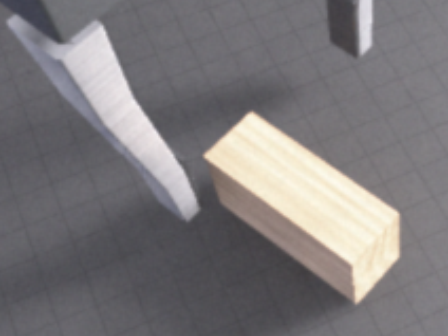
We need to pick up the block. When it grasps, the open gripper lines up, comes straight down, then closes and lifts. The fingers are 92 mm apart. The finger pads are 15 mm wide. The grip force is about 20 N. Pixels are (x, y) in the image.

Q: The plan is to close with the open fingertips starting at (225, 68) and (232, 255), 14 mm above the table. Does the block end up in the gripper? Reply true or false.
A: false
